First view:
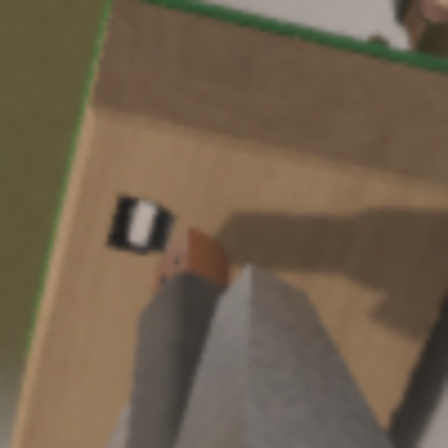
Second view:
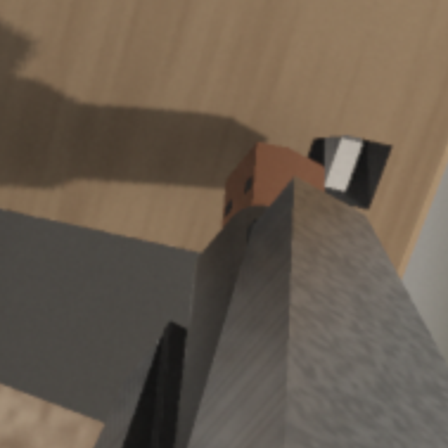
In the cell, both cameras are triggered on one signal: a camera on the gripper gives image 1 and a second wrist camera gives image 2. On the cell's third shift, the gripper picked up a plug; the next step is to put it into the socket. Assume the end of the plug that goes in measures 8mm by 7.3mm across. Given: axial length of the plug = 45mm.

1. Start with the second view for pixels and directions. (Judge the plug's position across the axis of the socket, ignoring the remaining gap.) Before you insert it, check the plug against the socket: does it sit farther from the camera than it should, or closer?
Closer
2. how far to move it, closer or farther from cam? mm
farther, 2.1 mm
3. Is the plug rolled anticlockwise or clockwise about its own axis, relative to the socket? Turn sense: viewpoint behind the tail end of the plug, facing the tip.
clockwise
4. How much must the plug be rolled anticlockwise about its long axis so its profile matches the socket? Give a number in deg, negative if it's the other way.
18.9
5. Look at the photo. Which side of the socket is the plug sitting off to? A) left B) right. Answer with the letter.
A
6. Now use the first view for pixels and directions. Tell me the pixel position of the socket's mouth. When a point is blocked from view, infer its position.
(141, 227)
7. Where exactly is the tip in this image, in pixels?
(195, 257)
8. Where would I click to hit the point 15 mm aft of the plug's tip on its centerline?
(192, 329)
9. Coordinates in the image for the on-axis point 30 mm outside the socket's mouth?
(126, 374)
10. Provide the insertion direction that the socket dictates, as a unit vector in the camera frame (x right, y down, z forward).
[-0.03, -0.40, 0.92]
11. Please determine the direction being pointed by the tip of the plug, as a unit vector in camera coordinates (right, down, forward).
[-0.03, -0.40, 0.92]
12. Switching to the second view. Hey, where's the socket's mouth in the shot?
(343, 169)
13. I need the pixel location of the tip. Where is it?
(272, 175)
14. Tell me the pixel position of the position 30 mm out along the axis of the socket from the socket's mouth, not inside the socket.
(344, 393)
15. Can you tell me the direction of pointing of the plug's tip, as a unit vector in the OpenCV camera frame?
[0.01, -0.46, 0.89]
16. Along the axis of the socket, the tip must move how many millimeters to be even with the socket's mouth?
3.8 mm
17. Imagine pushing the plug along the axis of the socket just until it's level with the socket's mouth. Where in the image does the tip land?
(273, 151)
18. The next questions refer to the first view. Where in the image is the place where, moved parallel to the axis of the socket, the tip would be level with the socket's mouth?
(196, 241)
